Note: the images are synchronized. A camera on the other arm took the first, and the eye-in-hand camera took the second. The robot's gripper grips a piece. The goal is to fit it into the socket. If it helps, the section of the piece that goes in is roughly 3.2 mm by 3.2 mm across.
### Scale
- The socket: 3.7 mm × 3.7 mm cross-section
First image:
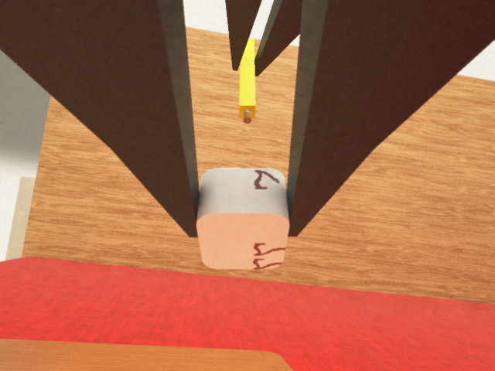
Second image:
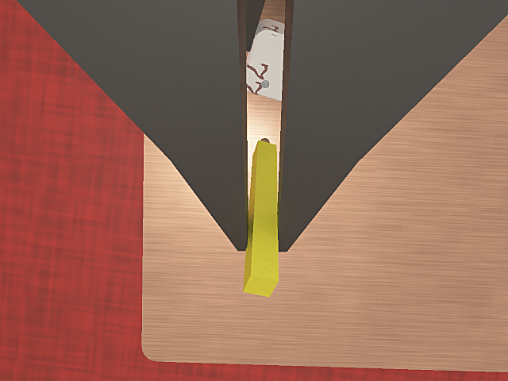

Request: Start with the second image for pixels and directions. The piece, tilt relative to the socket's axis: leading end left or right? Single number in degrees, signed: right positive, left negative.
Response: 0
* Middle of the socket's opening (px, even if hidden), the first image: (248,213)
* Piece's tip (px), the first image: (247,120)
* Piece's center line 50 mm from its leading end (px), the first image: (247,54)
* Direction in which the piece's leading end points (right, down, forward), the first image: [0.00, 0.77, -0.64]
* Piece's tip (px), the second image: (264,141)
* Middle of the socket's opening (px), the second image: (265,84)
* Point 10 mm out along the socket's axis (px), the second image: (265,94)
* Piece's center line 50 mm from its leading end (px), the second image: (261,253)
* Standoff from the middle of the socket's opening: 46 mm
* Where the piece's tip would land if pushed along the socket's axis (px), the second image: (265,84)
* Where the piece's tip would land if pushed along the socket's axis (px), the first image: (248,213)

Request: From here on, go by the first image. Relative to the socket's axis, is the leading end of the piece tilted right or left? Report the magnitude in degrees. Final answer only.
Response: Left, 1 degree

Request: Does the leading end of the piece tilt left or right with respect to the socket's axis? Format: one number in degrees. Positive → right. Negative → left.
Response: -1
